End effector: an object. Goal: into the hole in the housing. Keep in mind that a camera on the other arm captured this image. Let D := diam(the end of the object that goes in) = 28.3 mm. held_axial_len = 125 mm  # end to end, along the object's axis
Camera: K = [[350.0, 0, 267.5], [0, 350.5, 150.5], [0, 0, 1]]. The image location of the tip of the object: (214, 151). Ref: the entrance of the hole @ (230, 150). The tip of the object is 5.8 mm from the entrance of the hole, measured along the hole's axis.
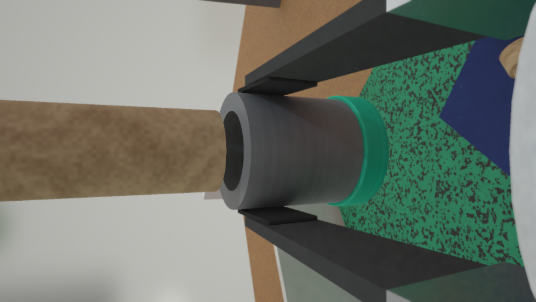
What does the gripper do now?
It's lined up and straight, so slide it straight in.
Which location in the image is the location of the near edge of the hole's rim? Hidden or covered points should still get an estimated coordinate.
(243, 150)
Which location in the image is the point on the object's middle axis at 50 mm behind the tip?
(47, 150)
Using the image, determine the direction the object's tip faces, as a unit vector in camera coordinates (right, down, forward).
[0.92, 0.00, 0.40]
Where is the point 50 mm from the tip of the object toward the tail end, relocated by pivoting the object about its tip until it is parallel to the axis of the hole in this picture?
(48, 151)
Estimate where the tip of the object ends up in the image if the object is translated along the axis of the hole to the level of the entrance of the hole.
(230, 151)
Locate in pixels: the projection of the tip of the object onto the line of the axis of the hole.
(214, 150)
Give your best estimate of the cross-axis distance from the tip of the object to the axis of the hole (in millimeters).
0.0 mm
